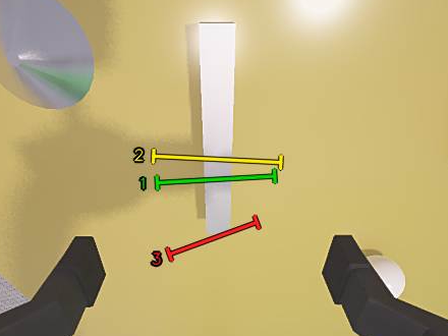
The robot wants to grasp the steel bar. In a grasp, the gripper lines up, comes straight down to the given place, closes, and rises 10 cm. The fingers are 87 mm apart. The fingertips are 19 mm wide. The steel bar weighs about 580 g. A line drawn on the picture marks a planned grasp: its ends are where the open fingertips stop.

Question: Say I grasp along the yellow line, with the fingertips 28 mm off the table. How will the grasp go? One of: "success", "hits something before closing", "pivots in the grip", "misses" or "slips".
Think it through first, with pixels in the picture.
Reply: Open fingertips: [153, 156] and [280, 162]
Way in: clear.
Between the pads: nothing. They close 2 mm short of it.
Answer: misses
